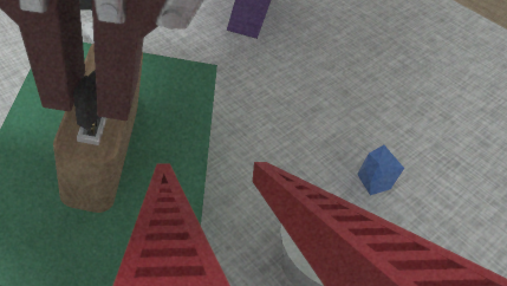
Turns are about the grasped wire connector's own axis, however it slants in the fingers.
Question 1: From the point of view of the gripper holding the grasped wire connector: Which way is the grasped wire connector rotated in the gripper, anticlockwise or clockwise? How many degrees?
Clockwise, 23.4°
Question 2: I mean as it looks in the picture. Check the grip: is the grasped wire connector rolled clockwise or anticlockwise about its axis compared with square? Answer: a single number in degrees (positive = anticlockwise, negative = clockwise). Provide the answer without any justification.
-23.4
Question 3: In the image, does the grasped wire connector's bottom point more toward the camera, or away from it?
Away
